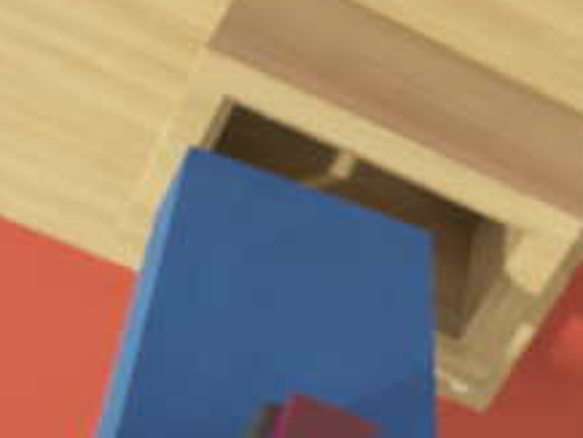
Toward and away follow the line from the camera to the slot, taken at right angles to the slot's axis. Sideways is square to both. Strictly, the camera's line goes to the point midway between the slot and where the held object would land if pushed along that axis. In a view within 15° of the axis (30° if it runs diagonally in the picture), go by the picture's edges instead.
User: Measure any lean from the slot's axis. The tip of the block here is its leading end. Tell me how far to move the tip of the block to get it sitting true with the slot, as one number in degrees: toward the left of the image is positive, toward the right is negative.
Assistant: -7°
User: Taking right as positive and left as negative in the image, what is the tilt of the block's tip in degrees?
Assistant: -7°
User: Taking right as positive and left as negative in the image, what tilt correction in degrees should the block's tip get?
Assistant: 7°
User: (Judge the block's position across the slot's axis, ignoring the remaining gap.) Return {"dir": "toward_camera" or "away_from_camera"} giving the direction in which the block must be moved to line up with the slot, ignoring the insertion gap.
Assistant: {"dir": "away_from_camera"}
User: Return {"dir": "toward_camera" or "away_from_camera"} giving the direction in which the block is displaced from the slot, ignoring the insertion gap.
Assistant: {"dir": "toward_camera"}
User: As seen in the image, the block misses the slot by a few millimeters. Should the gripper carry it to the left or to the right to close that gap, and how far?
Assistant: To the right, 5.8 mm
